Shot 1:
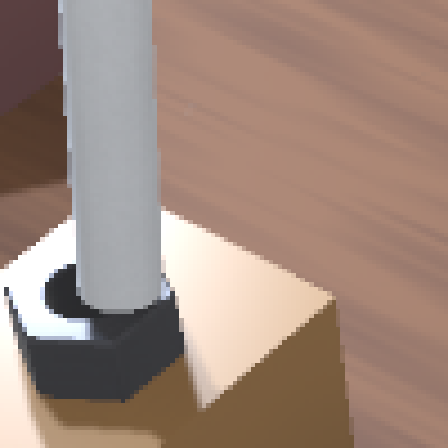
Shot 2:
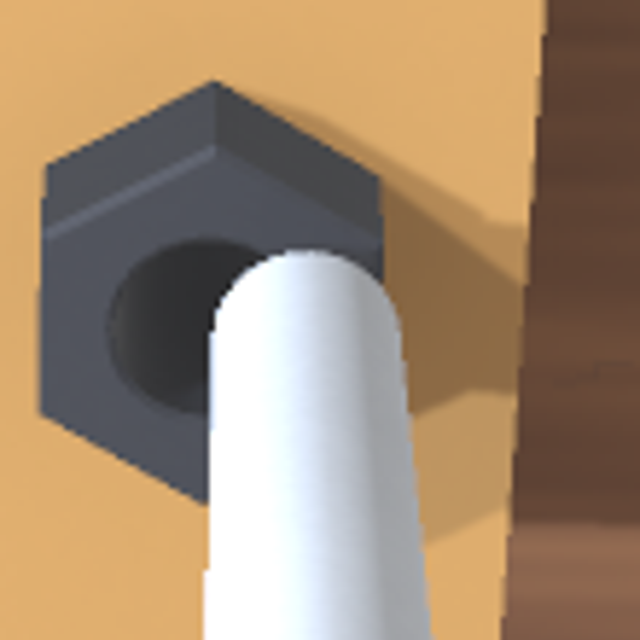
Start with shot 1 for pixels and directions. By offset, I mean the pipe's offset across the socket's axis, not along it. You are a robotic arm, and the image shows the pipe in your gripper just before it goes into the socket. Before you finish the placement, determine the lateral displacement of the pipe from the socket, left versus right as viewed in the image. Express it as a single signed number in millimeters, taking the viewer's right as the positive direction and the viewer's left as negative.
+3 mm
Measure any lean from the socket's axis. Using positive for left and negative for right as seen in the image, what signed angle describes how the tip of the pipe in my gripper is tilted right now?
7°
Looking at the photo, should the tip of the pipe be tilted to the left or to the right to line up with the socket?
To the right.
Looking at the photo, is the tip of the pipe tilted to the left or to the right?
To the left.
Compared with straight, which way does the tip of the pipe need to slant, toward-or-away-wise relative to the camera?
Away from the camera
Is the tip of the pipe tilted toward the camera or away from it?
toward
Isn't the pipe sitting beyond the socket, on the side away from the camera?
No
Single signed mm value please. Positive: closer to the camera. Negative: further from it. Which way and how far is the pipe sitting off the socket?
3
